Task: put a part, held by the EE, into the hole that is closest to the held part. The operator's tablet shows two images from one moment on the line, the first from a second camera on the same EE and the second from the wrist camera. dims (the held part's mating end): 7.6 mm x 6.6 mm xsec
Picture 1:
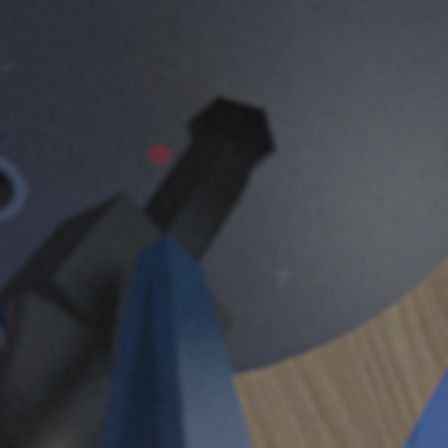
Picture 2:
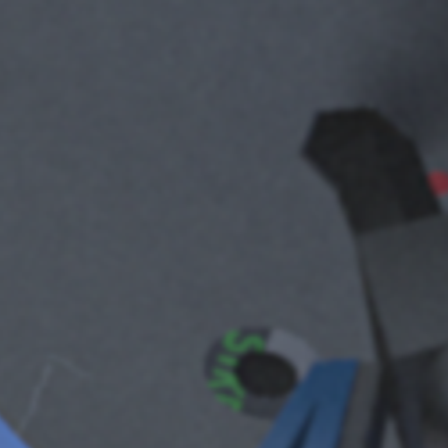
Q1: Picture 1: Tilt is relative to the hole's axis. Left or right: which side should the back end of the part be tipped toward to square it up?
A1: Right
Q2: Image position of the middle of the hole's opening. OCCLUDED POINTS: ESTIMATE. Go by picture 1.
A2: (229, 138)
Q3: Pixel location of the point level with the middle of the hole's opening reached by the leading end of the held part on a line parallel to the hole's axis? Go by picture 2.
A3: (379, 144)
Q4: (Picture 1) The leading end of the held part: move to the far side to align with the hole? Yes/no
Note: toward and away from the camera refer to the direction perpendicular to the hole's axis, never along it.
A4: No
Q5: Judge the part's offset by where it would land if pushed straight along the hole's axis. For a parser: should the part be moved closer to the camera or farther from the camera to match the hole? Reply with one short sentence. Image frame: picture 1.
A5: It should be moved closer to the camera.
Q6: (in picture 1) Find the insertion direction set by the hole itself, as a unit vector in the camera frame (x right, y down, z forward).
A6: [-0.01, -0.54, 0.84]
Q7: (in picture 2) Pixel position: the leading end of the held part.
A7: (373, 164)
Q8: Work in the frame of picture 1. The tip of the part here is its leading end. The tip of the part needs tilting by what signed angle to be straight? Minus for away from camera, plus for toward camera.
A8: -10.1°
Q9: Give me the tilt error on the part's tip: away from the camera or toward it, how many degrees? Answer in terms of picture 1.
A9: Toward the camera, 10.1°
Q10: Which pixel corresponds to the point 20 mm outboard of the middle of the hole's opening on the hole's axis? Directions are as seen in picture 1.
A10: (222, 256)
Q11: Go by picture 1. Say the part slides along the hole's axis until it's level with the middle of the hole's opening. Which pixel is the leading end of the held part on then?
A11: (218, 152)
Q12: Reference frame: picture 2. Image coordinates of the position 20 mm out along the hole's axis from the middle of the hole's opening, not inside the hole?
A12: (310, 312)
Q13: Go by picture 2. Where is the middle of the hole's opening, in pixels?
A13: (356, 151)
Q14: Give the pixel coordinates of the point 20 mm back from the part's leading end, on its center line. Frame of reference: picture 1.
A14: (123, 305)
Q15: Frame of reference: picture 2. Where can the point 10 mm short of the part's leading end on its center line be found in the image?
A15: (407, 249)
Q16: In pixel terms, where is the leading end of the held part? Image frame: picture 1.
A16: (217, 167)
